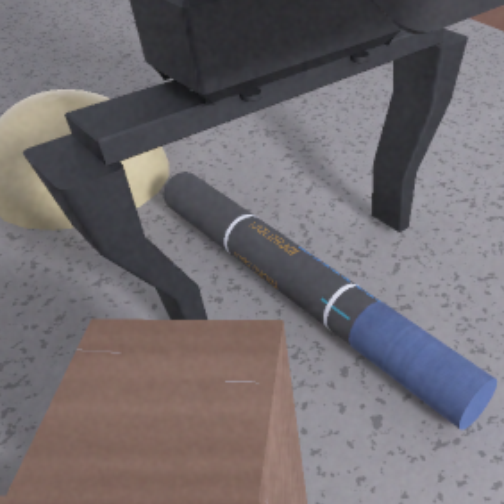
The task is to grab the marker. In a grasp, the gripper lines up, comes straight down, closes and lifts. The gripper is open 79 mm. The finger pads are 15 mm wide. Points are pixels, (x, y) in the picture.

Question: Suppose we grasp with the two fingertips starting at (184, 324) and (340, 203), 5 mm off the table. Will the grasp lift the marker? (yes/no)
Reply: yes
